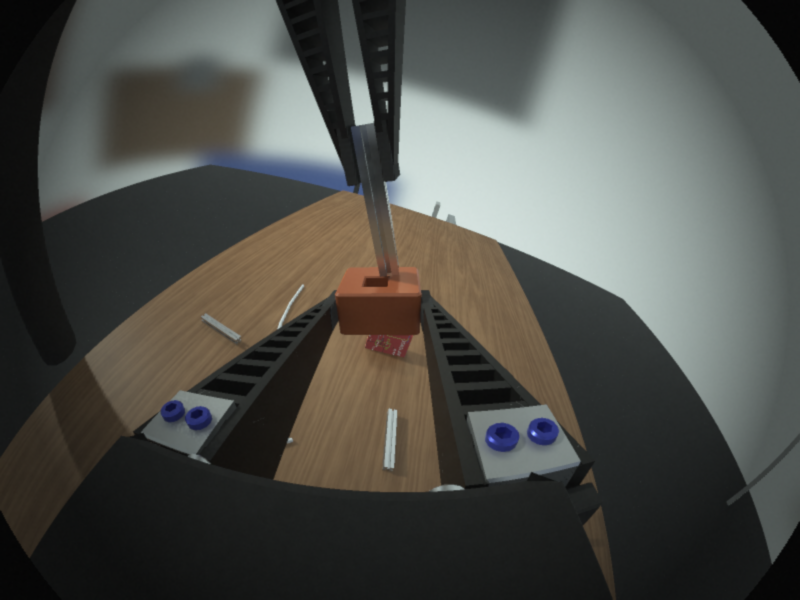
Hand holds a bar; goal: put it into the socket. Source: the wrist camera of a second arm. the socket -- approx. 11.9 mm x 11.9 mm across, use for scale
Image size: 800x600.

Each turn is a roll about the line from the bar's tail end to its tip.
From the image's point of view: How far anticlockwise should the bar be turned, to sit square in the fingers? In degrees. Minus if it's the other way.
-11
